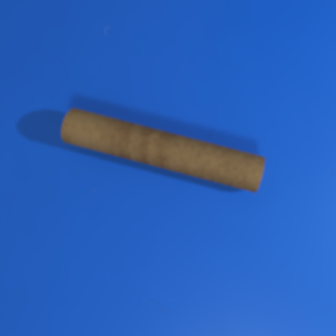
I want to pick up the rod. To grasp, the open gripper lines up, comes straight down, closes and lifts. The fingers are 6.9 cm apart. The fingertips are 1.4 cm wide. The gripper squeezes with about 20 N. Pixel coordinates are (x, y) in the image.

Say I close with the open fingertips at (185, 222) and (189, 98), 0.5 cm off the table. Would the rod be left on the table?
No.
